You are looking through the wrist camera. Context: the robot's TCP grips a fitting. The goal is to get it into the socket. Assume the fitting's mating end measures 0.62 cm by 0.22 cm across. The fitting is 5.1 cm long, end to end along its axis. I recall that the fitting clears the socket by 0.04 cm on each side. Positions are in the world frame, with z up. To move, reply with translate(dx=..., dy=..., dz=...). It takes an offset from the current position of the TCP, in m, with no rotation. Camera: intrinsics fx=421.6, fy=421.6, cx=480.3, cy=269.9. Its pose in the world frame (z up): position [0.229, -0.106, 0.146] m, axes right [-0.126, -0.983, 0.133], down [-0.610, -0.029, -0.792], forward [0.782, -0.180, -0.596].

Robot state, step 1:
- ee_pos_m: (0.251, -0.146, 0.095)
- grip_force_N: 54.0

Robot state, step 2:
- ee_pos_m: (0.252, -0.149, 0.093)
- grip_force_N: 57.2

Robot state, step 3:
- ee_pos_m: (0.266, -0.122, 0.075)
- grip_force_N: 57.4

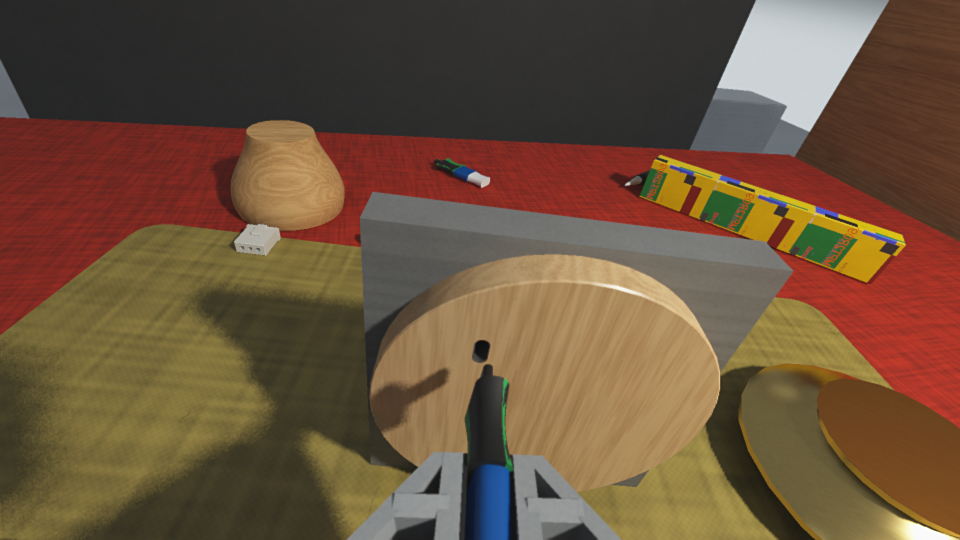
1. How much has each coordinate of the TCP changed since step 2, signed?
(0.014, 0.027, -0.018)

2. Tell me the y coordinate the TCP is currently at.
-0.122 m

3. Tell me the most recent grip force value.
57.4 N

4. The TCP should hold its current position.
translate(dx=0.000, dy=0.000, dz=0.000)
